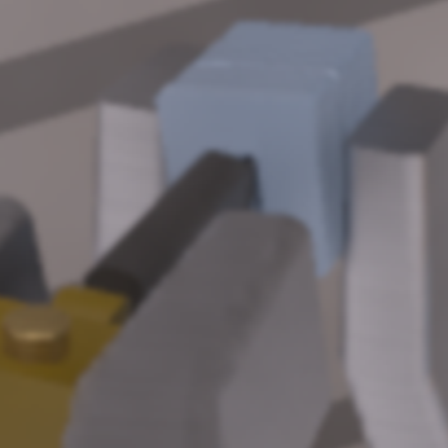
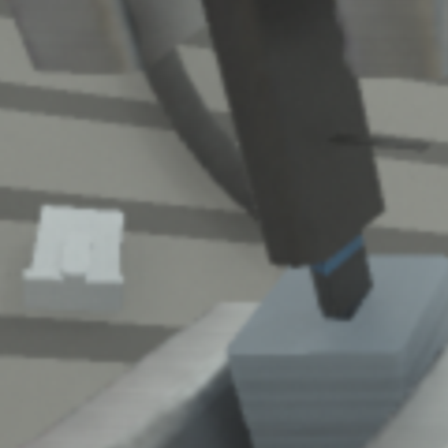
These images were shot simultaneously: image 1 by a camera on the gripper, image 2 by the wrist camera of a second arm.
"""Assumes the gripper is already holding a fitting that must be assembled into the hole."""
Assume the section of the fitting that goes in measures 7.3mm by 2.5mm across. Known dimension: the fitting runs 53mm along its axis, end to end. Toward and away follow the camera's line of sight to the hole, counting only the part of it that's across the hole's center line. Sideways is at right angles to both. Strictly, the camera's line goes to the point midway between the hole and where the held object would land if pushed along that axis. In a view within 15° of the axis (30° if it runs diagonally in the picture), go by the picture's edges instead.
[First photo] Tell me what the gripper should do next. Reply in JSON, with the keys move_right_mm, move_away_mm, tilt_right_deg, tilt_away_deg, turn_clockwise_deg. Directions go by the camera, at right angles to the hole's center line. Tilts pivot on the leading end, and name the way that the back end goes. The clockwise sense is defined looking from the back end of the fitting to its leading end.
{"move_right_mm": 0.1, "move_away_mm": 0.1, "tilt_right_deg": 0, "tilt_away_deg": 0, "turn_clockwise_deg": -12}
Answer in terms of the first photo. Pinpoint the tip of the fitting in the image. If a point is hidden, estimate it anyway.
(243, 186)
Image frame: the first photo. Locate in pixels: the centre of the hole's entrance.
(245, 187)
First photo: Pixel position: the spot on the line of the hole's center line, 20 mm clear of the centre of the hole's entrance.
(171, 272)
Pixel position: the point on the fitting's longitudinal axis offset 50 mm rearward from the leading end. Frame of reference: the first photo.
(23, 441)
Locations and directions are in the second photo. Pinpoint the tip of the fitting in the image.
(344, 300)
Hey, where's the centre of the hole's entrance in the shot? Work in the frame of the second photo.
(345, 302)
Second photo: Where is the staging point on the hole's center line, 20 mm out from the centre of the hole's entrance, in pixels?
(302, 116)
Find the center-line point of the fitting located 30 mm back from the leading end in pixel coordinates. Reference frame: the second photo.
(277, 10)
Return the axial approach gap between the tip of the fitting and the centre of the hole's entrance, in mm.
0 mm
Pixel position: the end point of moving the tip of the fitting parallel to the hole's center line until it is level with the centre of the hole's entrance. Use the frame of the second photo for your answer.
(345, 301)
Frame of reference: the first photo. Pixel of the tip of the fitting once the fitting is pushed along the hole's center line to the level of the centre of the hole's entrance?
(244, 186)
